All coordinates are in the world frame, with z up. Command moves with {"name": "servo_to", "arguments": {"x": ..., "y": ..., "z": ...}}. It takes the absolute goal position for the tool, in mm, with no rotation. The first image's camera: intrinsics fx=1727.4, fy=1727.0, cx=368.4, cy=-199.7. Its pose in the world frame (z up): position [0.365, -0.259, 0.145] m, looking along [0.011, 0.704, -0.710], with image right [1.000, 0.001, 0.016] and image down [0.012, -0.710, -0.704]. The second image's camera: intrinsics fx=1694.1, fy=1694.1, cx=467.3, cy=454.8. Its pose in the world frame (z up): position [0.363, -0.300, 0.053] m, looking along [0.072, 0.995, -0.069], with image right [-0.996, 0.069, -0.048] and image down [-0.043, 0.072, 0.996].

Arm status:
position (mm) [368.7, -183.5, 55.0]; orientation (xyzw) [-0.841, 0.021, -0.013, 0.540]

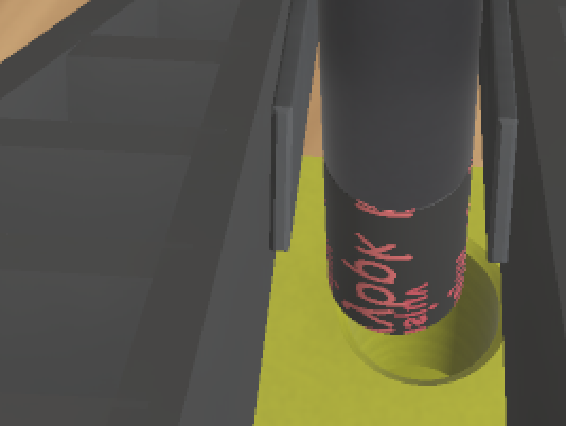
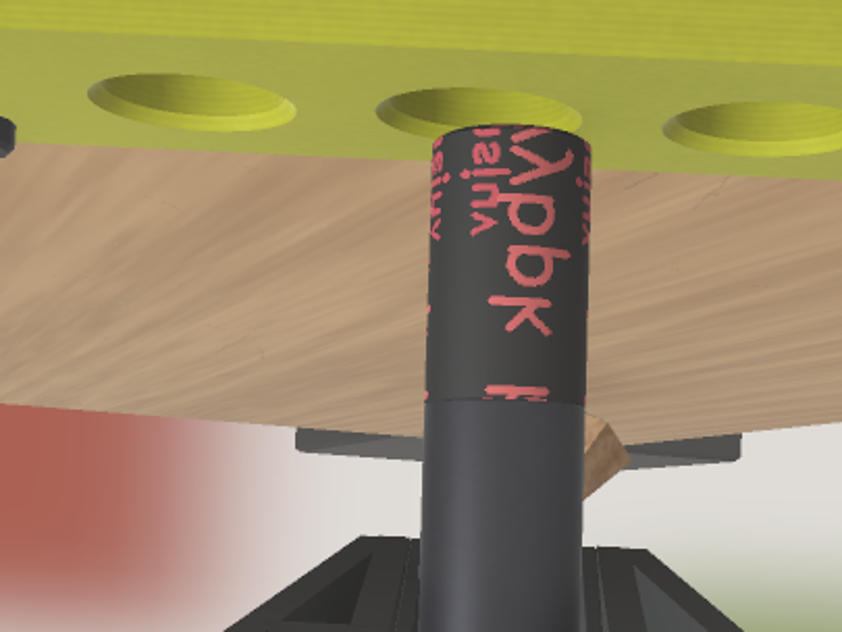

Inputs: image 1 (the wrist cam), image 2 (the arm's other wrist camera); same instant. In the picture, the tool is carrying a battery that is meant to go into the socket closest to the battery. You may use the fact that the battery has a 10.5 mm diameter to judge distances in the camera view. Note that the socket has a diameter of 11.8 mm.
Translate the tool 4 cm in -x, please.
{"name": "servo_to", "arguments": {"x": 328.7, "y": -183.5, "z": 55.0}}
